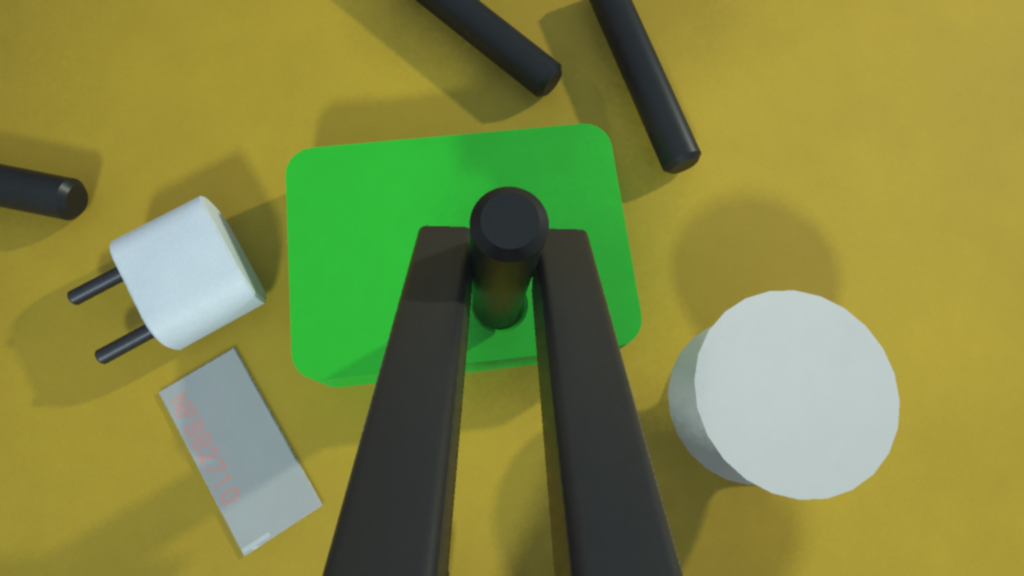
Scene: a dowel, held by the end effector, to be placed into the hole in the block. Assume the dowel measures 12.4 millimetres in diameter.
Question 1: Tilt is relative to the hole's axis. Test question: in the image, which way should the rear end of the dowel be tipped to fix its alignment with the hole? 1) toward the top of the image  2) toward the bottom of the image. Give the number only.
1
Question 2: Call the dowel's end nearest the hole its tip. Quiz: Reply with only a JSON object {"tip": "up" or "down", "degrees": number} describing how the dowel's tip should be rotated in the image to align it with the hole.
{"tip": "down", "degrees": 2}
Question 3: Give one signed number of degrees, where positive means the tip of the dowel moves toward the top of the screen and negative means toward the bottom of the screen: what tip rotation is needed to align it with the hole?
-2
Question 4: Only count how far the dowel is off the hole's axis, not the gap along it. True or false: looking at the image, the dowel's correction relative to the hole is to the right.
True
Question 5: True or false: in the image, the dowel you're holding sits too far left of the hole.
True
